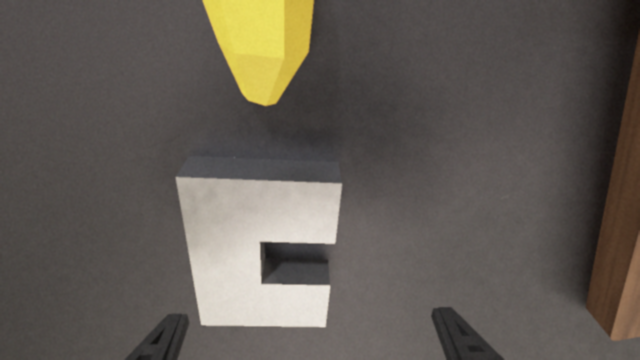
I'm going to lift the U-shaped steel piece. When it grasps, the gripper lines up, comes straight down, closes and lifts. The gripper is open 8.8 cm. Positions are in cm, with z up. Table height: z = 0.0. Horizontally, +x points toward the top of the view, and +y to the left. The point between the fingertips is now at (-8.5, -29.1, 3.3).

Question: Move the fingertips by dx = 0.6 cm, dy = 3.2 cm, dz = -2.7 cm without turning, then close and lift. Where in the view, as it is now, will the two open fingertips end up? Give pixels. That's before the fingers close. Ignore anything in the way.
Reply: (126, 254) and (338, 250)

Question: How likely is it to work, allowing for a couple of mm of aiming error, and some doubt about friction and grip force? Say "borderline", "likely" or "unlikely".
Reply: likely
